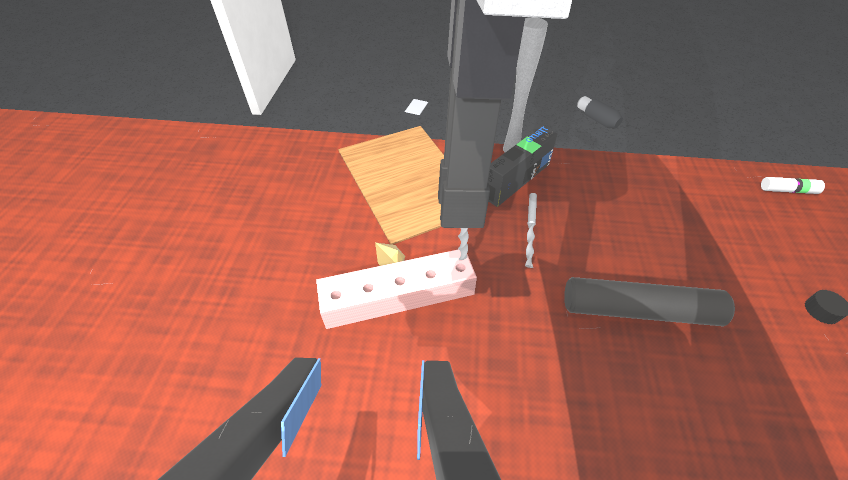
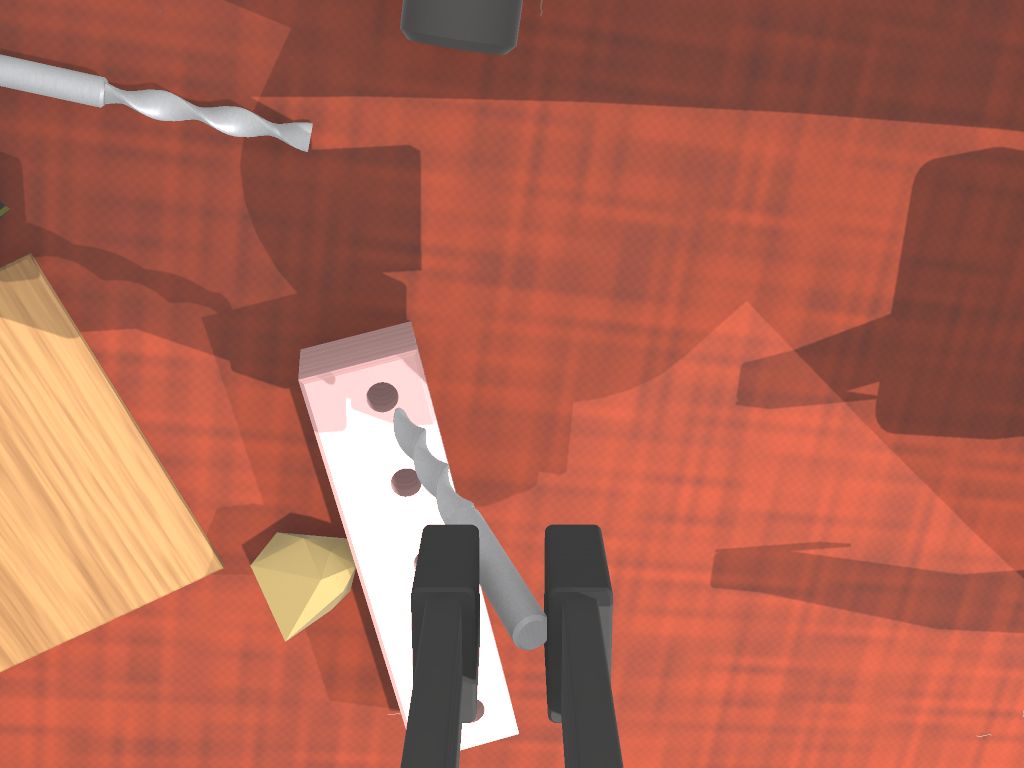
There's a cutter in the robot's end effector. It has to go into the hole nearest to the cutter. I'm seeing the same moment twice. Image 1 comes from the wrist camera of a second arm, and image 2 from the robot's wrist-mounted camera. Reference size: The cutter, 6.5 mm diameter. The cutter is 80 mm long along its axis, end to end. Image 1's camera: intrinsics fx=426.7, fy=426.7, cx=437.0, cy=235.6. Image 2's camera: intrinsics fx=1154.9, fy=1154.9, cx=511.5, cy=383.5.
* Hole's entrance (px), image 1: (460, 267)
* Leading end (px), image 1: (462, 258)
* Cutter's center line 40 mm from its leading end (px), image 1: (463, 228)
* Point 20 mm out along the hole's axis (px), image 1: (462, 250)
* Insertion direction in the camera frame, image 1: [-0.01, 0.65, 0.76]
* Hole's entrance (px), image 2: (382, 397)
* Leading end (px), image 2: (402, 420)
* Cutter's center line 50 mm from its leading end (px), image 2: (473, 536)
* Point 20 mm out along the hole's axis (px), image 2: (386, 430)
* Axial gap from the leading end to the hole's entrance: 1.57 cm
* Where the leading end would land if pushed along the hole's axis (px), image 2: (398, 394)
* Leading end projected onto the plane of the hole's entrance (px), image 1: (461, 271)
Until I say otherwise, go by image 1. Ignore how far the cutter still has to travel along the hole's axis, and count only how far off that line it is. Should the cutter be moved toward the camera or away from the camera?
away from the camera
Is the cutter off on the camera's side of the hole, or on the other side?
the camera's side
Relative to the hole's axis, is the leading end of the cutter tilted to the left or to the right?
Right
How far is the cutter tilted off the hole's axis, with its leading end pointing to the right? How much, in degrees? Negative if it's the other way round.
+2.1
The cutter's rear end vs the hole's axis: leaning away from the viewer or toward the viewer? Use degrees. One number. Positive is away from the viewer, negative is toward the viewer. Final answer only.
-11.6
